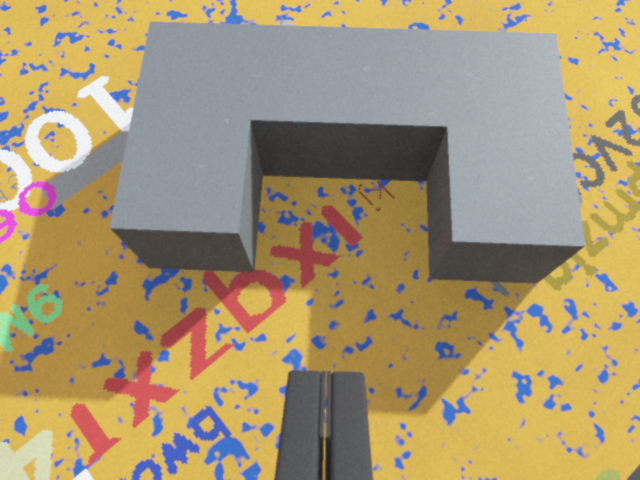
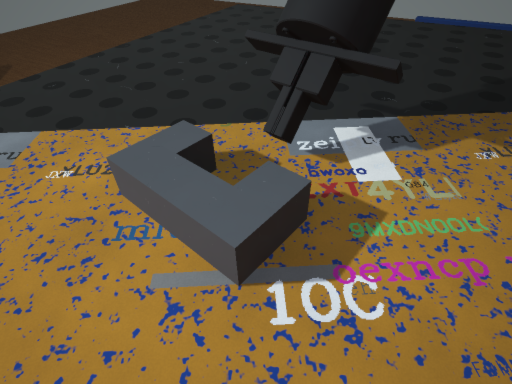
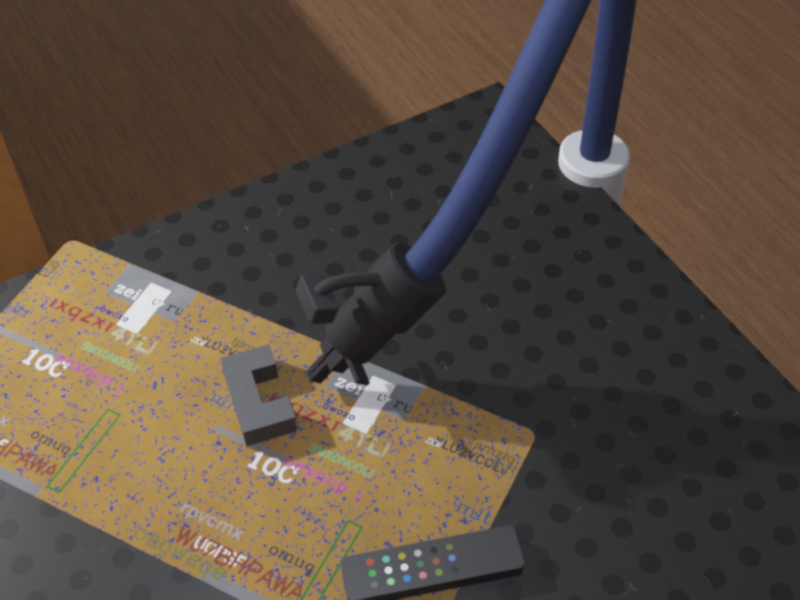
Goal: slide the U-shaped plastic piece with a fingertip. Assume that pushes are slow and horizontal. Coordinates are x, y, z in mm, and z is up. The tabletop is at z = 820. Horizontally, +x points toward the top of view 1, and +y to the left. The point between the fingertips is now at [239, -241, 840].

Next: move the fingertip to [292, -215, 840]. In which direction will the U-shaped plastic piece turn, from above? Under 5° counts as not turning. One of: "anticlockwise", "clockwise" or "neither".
clockwise

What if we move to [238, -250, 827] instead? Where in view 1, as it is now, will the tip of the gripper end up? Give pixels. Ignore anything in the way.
[365, 413]
